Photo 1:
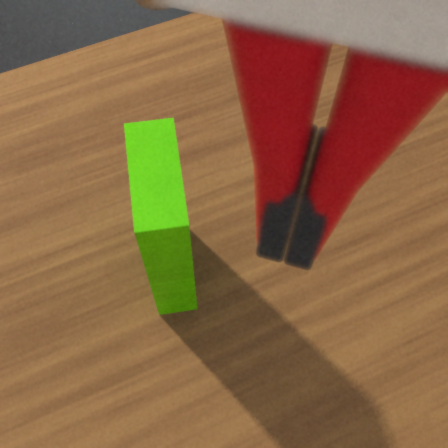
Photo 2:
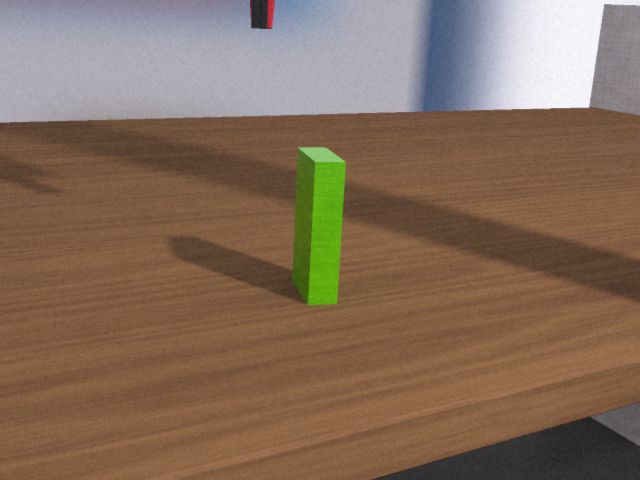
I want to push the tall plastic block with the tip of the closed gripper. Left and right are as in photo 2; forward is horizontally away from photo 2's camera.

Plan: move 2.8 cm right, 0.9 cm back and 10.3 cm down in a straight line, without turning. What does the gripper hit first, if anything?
Nothing
